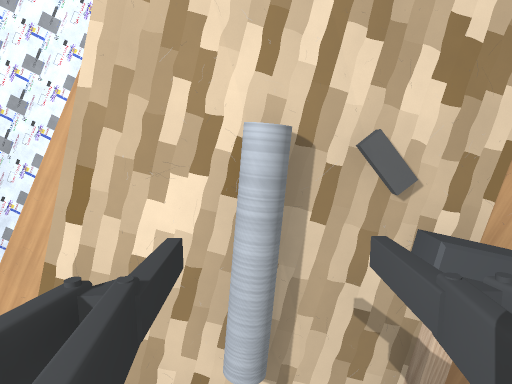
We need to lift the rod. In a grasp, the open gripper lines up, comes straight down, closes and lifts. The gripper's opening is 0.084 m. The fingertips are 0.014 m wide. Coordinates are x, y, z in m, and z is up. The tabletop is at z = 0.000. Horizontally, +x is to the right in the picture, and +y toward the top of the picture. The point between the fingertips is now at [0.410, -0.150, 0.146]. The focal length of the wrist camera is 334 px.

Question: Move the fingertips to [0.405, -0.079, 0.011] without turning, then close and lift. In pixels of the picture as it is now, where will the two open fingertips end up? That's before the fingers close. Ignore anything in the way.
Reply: [208, 115] and [311, 114]

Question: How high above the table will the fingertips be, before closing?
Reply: 0.011 m

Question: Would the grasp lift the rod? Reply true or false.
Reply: false
